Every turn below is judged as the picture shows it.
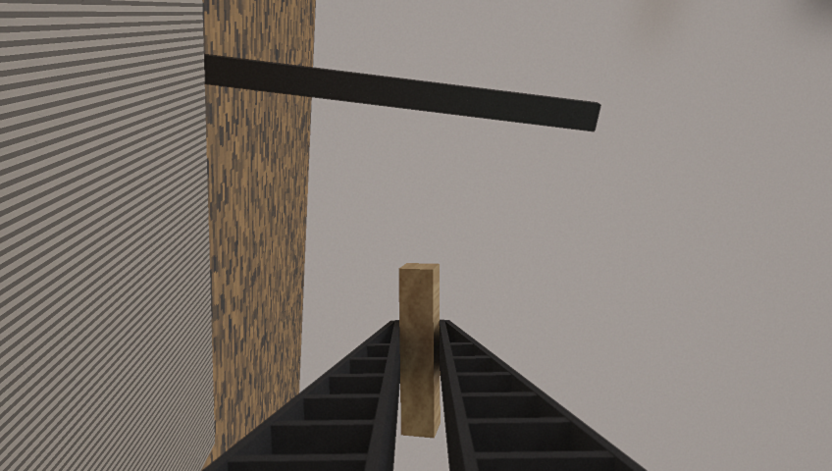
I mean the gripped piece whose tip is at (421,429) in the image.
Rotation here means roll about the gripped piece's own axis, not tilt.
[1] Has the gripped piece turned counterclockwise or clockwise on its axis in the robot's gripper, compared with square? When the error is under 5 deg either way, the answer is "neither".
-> clockwise
